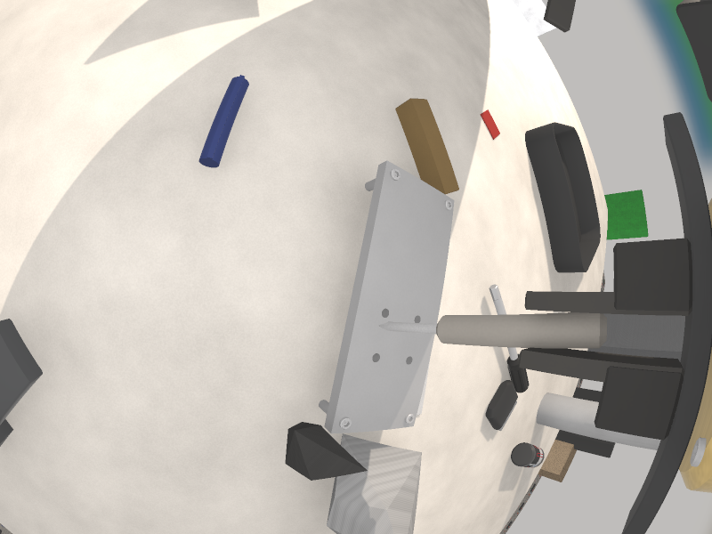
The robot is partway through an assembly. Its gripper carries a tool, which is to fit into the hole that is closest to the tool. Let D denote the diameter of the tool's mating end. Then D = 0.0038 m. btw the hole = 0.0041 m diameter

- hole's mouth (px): (385,313)
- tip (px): (379,325)
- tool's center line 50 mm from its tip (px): (490,330)
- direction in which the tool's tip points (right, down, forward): [-0.64, 0.10, 0.76]
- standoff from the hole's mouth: 1.9 mm
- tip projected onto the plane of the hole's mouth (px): (376,325)

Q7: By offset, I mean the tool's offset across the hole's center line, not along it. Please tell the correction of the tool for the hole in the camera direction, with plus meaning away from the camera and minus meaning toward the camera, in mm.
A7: +3.4 mm

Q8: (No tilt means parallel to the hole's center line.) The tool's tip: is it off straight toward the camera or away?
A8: Toward, by 7°.

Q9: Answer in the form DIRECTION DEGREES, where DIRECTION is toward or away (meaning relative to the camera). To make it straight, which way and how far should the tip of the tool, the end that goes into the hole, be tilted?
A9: away 7

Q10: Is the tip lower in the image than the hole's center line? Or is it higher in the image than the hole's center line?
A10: lower

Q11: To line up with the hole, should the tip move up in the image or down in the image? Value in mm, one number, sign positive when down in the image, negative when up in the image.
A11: -5.8
